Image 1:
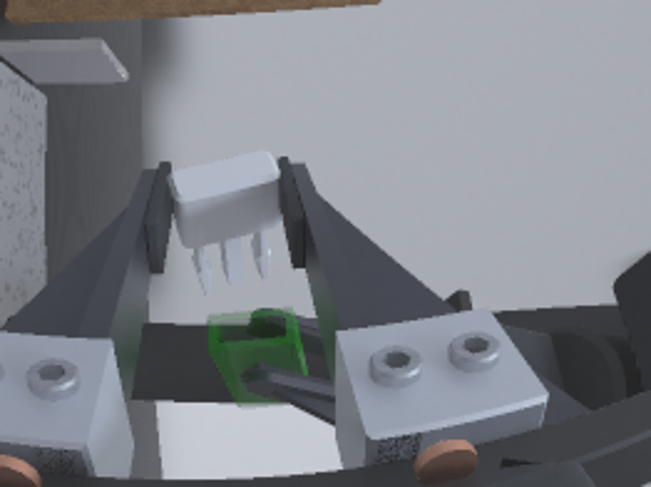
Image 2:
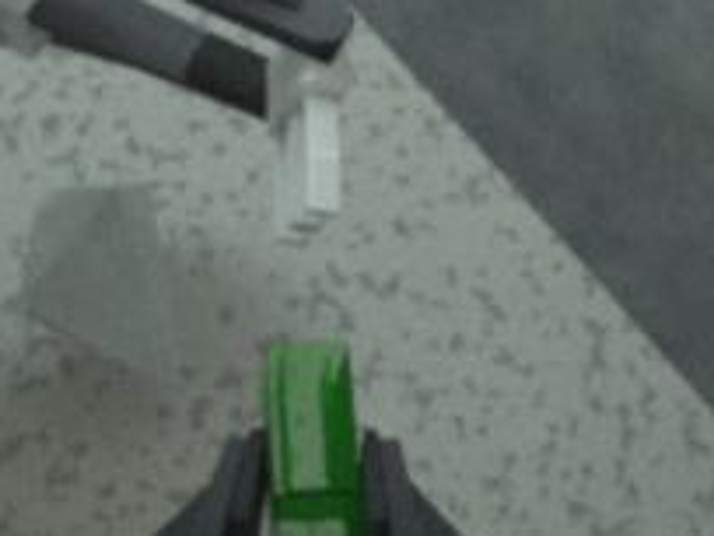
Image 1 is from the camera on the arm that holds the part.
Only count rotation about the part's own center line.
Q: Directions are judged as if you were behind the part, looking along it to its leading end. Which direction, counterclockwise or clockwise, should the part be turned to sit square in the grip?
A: Clockwise
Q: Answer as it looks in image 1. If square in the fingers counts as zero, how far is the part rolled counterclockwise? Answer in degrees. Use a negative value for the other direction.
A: 15
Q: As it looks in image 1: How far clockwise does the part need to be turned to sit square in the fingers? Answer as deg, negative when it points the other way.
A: 15
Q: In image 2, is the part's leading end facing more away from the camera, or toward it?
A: Toward
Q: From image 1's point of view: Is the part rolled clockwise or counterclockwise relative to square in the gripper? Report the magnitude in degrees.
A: Counterclockwise, 15 degrees
